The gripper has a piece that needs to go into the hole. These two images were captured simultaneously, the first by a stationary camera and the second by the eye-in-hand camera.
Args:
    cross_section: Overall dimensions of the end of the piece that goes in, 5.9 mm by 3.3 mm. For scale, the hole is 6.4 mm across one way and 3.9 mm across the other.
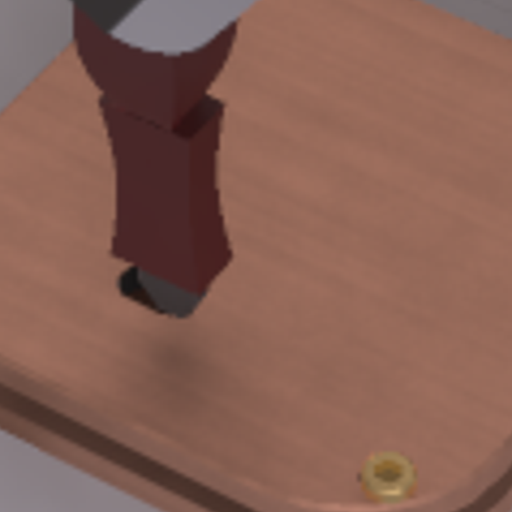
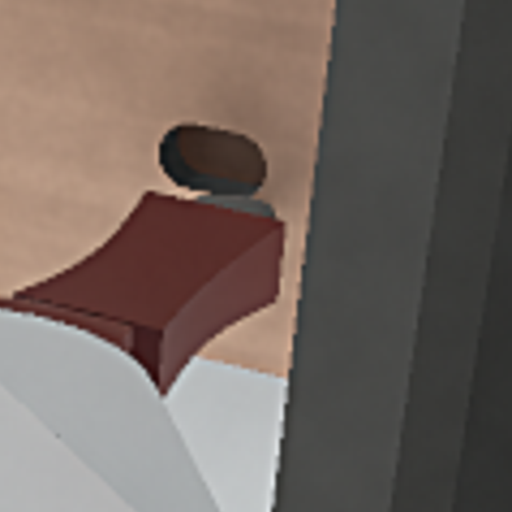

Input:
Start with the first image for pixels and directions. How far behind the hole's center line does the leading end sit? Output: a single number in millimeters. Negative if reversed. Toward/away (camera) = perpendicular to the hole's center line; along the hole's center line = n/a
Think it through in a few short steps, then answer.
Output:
The first image: leading end at (175, 307), hole at (156, 289)
The second image: leading end at (250, 212), hole at (212, 161)
Let g be the gap along the axis, d the offset away from the first image's camera, and s the offset to the right in the first image
s ≈ 1.4 mm
In the first image it looks -1.4 mm out along the axis: 0.68 g + 0.73 d = -1.4
In the second image it looks 3.5 mm across the axis (down is positive): -0.98 d + 0.19 s = 3.5
Solving: g = 1.5 mm, d = -3.3 mm
Answer: -3.3
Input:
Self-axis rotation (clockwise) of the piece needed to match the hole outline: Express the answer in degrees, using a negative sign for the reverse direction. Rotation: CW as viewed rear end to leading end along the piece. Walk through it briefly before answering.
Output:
Across its leading end, its midline runs from (159, 299) to (191, 314)
Matched to the hole, that would run from (159, 299) to (191, 314)
So it's rolled about 0°
Answer: 0
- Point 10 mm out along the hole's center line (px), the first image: (151, 198)
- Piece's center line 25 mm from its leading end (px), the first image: (159, 69)
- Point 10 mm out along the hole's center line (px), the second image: (141, 217)
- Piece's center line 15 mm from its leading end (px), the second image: (140, 305)
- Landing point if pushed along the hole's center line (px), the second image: (260, 203)
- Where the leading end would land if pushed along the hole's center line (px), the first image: (176, 320)
